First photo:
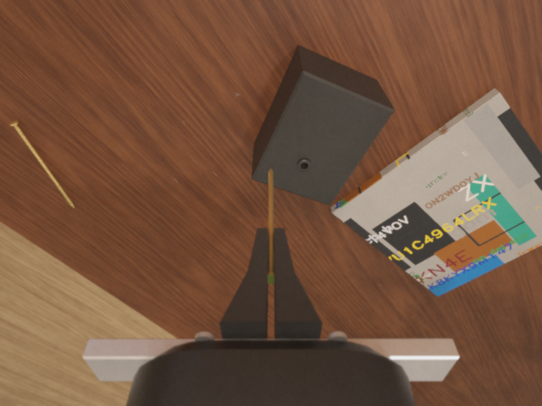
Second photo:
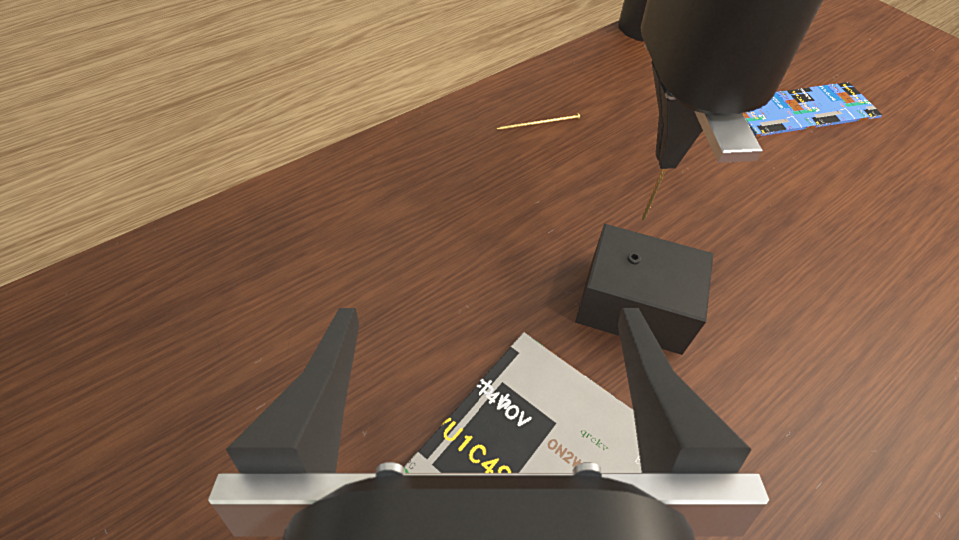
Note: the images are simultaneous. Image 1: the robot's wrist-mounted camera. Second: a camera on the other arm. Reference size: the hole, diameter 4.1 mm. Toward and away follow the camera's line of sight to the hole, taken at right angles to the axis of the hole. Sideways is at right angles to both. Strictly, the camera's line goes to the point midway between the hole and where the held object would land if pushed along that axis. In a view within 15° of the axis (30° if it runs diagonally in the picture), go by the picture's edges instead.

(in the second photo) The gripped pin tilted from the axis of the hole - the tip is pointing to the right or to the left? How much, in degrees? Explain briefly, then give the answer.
Tip at (642, 220)
30 mm back along its center line: (658, 182)
If it were straight, that would be at (658, 182)
The difference has a component of 0.0 px to the right
At about 1.98 px/mm, that's 0.0 / 1.98 = 0.0 mm
Its tail end leans asin(0.0 / 30) = 0° that way
Answer: 0°
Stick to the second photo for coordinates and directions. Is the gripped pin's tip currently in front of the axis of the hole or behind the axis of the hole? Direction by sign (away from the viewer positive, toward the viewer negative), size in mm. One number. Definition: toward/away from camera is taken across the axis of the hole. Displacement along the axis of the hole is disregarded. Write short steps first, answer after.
The second photo: tip at (642, 220), hole at (635, 256)
The first photo: tip at (270, 168), hole at (304, 166)
Let g be the gap along the axis, d the offset away from the second photo's camera, and s the offset to the right in the second photo
s ≈ -4.0 mm
In the second photo it looks 20.3 mm out along the axis: 0.65 g + 0.76 d + 0.01 s = 20.3
In the first photo it looks -1.0 mm out along the axis: 0.56 g - 0.53 d - 0.64 s = -1.0
Solving: g = 10.5 mm, d = 17.8 mm
Answer: +17.8
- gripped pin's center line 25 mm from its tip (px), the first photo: (270, 200)
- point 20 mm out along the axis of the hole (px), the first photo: (307, 189)
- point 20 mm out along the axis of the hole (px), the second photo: (645, 234)
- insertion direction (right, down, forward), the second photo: [-0.05, 0.58, 0.81]
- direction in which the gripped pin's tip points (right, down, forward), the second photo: [-0.05, 0.58, 0.81]
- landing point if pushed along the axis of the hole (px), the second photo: (637, 232)
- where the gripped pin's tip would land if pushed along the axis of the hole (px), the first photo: (270, 156)
